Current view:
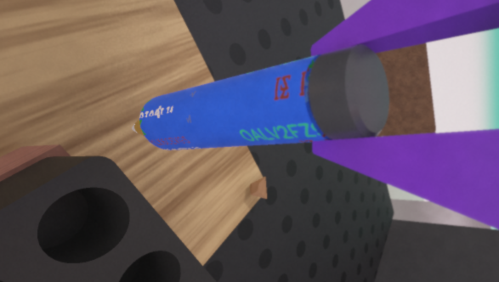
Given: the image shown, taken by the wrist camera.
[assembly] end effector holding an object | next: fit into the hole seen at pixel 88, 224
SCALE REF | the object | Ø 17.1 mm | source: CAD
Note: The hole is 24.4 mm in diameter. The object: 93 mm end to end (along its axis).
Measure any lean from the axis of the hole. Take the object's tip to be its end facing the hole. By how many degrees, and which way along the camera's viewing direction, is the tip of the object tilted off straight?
5° away from the camera

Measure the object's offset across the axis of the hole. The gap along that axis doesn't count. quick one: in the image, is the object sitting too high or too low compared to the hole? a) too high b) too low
a

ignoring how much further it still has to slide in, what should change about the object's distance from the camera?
make it closer

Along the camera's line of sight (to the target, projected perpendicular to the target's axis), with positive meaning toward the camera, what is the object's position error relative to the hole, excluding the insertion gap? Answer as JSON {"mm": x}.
{"mm": -6.6}
